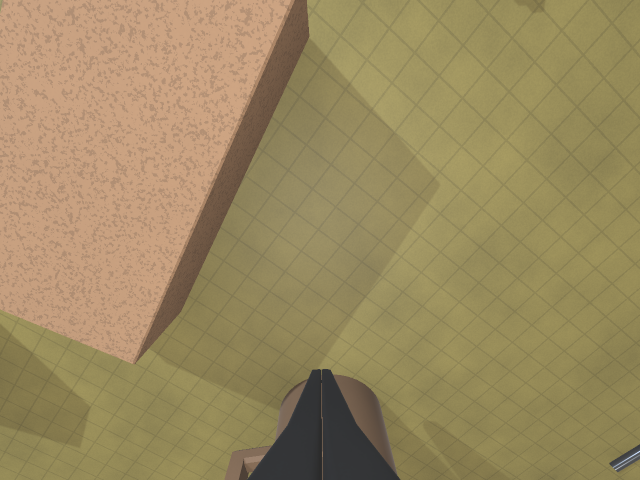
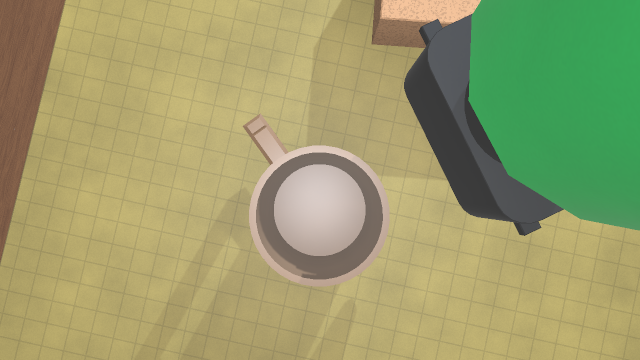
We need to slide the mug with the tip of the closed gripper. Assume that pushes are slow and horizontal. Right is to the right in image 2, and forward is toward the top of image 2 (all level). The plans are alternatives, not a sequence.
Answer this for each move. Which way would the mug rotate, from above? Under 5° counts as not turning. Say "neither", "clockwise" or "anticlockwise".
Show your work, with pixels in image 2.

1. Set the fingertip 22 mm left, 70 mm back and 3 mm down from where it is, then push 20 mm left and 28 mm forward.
Center of mass: (313, 203)
Path: (402, 261) to (368, 214)
Looking along the push, its line passes 23 mm right of the center of mass.
Pushing on the right turns it counterclockwise.
Answer: anticlockwise

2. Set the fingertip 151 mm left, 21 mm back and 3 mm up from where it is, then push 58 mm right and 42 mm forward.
Center of mass: (313, 203)
Path: (185, 178) to (284, 108)
Looking along the push, its line passes 56 mm left of the center of mass.
Pushing on the left turns it clockwise.
Answer: clockwise

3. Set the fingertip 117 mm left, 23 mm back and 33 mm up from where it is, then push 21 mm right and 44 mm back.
Center of mass: (313, 203)
Path: (232, 180) to (272, 265)
Looking along the push, its line passes 32 mm right of the center of mass.
Pushing on the right turns it counterclockwise.
Answer: anticlockwise
